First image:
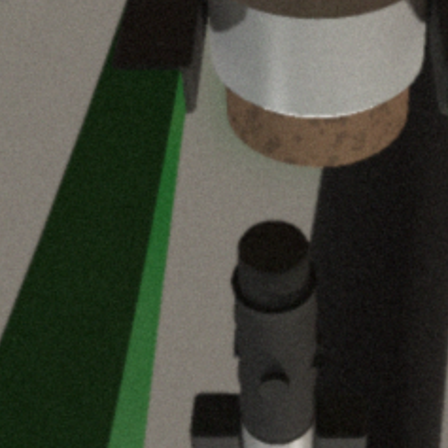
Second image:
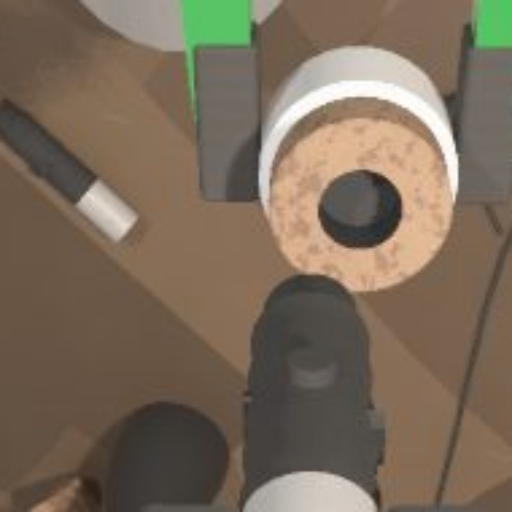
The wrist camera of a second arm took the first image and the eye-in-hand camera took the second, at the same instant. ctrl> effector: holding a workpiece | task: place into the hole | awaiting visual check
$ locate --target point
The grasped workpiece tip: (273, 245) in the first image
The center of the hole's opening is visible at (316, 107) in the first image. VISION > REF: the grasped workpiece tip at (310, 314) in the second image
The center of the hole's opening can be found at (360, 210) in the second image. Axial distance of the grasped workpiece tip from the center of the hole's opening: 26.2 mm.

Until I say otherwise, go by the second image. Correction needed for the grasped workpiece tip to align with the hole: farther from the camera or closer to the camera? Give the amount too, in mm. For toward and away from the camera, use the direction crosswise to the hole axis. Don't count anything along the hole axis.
0 mm
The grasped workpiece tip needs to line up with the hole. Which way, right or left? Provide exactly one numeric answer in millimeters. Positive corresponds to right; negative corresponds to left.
6
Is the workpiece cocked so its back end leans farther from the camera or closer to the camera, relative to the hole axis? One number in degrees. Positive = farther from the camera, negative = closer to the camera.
0
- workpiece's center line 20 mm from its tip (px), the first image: (275, 334)
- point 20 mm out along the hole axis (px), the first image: (316, 217)
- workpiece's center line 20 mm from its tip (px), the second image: (310, 411)
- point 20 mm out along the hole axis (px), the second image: (365, 284)
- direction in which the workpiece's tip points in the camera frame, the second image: [0.01, -0.62, 0.78]
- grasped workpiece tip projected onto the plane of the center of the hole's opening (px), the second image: (310, 214)
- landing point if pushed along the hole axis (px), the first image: (268, 104)
